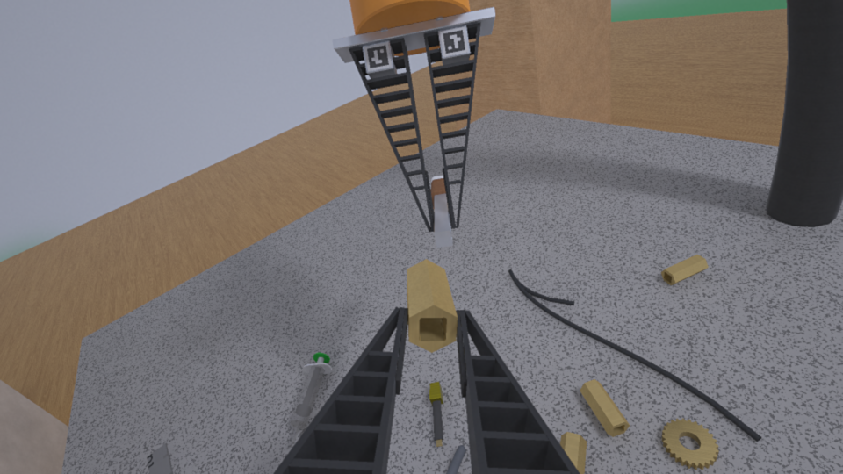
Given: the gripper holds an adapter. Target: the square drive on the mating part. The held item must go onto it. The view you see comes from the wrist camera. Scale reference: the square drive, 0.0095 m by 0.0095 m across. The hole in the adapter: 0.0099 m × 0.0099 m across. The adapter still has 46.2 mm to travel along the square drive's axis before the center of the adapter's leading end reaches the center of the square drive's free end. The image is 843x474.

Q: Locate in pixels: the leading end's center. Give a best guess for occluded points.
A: (425, 278)
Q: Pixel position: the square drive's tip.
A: (443, 239)
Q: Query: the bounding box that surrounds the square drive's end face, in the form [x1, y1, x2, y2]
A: [434, 230, 453, 247]
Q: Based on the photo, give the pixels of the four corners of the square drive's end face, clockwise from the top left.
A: (434, 232), (450, 230), (453, 245), (436, 247)
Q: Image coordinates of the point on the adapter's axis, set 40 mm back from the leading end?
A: (432, 325)
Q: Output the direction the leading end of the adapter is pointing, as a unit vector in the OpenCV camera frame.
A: [-0.05, -0.33, 0.94]
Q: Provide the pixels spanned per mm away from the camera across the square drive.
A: 1.6
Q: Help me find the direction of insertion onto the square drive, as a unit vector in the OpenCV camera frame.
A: [0.03, -0.37, 0.93]
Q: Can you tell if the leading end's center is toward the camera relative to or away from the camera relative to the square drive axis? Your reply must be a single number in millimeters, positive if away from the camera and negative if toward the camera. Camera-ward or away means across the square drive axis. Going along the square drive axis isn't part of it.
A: 1.2
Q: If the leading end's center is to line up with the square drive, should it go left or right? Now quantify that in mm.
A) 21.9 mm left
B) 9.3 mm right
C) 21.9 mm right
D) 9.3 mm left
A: B
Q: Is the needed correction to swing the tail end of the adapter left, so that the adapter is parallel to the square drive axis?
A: Yes
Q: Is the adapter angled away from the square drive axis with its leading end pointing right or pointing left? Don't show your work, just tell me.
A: Left
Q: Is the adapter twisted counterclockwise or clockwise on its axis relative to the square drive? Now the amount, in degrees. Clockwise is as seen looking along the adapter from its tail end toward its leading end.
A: Clockwise, 11°
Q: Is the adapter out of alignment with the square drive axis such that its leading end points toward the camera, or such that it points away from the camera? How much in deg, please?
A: Away, 2°
